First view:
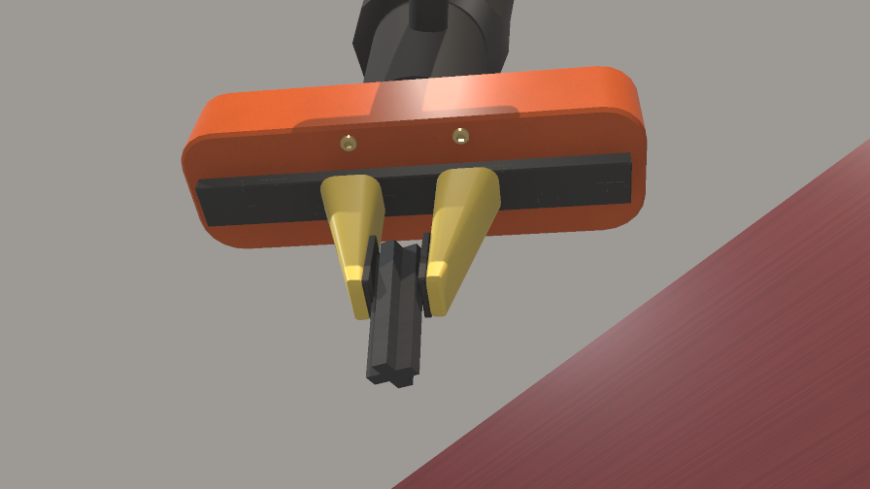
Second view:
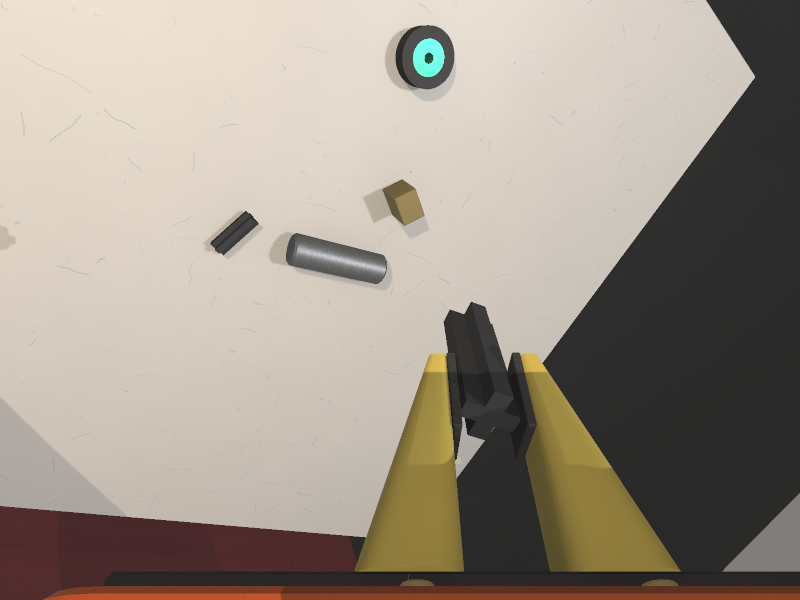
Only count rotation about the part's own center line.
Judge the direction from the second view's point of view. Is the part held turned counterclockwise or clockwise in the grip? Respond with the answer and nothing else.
clockwise

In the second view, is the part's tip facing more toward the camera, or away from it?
away

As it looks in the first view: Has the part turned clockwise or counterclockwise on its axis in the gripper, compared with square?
counterclockwise

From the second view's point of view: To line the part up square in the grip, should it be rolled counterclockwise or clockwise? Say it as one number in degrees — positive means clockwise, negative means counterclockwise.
-21
